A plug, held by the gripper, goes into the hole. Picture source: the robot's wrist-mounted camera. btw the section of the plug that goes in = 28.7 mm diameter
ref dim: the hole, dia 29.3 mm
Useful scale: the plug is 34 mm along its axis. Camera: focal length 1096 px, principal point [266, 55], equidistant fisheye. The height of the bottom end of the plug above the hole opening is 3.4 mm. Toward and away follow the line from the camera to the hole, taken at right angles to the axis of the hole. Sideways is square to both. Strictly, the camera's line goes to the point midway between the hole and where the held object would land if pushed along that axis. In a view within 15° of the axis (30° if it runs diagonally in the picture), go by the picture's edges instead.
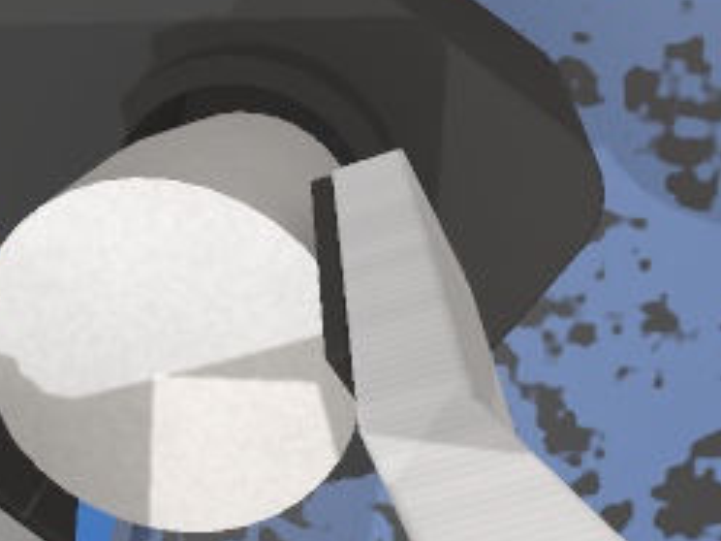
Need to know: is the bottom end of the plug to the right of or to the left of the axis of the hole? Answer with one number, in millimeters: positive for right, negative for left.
1.1
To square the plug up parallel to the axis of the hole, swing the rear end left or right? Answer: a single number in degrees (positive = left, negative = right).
0
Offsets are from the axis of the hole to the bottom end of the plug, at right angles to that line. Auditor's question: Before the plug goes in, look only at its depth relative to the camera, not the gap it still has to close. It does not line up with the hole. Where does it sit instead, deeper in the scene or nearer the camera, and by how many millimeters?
Nearer the camera, 1.8 mm
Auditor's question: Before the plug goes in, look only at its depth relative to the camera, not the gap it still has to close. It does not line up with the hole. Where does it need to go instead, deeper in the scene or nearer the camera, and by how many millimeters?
Deeper in the scene, 1.8 mm
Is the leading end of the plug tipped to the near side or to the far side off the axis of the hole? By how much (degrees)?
0 degrees
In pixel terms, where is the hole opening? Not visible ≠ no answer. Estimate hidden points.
[236, 217]
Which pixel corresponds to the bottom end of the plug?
[247, 219]
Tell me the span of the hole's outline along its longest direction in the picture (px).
272
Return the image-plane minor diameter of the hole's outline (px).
249
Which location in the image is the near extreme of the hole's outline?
[302, 103]
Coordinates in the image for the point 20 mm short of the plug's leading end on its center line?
[202, 296]
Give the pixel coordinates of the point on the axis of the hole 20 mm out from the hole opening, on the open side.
[192, 291]
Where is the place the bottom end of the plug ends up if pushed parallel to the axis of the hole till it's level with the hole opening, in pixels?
[253, 209]
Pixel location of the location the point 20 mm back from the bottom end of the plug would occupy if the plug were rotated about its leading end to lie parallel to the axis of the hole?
[202, 297]
